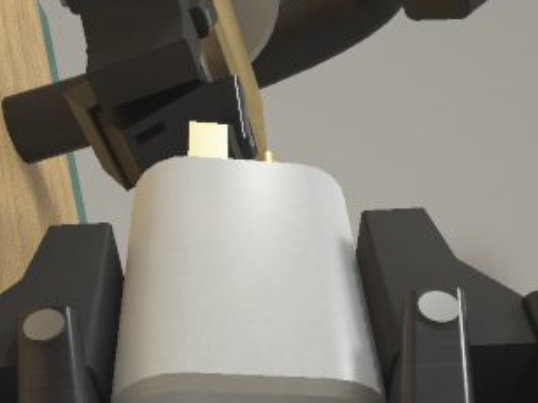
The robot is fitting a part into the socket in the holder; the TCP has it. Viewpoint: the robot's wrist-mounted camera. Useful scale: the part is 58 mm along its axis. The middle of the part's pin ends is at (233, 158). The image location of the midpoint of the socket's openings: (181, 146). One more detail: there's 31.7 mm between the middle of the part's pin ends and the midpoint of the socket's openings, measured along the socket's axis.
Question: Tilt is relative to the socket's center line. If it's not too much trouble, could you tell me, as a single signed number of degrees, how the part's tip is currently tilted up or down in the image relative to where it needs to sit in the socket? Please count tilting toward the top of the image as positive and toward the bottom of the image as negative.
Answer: +18.0°
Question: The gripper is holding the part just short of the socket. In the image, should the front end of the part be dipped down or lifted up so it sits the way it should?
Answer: down
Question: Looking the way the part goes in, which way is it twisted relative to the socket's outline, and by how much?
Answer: Clockwise, 23.0°
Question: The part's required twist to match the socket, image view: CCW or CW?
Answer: CCW
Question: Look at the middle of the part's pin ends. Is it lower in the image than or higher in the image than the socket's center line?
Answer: higher
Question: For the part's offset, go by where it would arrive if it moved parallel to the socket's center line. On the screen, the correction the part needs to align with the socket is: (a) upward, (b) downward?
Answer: (b) downward
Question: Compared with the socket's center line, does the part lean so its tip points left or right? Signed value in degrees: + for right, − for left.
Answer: 25.0
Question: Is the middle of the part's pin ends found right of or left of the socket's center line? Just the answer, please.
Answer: left
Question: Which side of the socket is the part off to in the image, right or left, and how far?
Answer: Left, 3.8 mm
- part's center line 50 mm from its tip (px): (244, 391)
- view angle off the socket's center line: 28.6 deg
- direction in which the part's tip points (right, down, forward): [-0.03, -0.76, 0.65]
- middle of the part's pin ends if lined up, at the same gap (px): (251, 192)
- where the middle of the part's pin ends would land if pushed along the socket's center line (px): (164, 117)
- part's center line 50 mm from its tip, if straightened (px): (426, 273)
